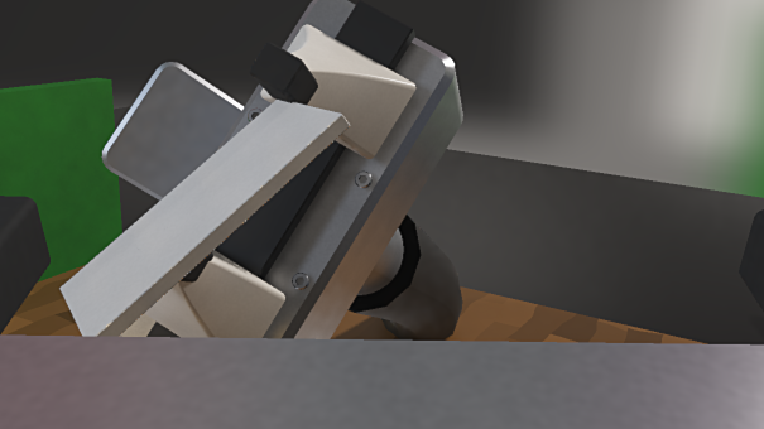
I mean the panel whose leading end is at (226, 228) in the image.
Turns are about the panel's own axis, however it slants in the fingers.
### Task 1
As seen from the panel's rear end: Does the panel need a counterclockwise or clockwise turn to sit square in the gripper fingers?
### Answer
clockwise

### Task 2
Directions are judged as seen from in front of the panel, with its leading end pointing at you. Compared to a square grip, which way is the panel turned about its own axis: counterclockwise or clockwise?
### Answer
clockwise

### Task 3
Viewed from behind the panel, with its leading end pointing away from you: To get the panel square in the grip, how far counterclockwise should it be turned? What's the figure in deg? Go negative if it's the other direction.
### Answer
-17

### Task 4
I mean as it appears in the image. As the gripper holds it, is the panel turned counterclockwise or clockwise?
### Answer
clockwise
